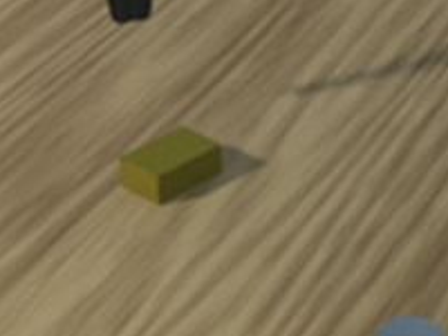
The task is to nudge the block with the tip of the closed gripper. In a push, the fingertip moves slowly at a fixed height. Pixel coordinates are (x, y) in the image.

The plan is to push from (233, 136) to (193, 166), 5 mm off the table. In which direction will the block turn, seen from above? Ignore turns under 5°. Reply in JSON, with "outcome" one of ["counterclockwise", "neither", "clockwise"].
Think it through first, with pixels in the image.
In the image, it goes mostly left.
The center of mass is at (171, 165).
The push's line passes below the center of mass.
Pushing left, below the center of mass, turns it clockwise.
Answer: {"outcome": "clockwise"}
